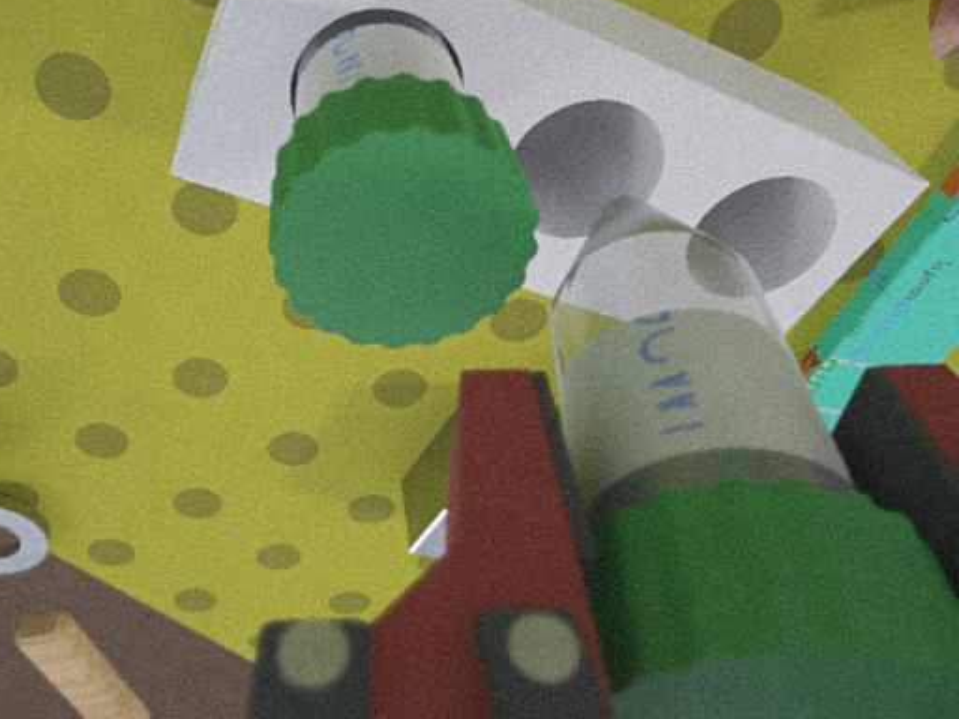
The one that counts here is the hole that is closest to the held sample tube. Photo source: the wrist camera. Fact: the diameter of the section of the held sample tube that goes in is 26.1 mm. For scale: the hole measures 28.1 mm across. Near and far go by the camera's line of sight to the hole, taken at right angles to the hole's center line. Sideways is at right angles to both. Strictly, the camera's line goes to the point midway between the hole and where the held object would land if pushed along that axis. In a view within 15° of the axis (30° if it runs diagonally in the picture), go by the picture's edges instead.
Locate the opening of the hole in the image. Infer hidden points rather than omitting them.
(584, 173)
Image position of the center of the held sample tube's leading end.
(624, 213)
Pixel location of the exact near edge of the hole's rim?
(550, 113)
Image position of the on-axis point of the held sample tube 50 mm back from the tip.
(700, 481)
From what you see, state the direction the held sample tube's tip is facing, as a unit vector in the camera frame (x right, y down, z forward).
[0.10, -0.61, 0.79]
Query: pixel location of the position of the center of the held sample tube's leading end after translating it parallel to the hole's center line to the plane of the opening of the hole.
(586, 148)
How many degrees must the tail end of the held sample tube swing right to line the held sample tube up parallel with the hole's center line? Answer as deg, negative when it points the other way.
+7.8
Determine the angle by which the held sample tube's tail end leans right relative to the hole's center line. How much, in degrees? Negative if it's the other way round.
-7.8
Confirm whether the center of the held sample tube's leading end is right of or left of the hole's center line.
right
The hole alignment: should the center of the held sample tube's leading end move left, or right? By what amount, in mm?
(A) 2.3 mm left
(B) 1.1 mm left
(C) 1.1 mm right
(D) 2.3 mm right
A
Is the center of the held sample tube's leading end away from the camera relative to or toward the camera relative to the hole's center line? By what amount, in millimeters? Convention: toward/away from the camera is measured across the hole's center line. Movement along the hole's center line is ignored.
toward, 4.3 mm
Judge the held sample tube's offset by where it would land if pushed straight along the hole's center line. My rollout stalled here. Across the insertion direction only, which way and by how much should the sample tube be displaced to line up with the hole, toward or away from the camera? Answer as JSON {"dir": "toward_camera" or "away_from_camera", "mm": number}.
{"dir": "away_from_camera", "mm": 4.3}
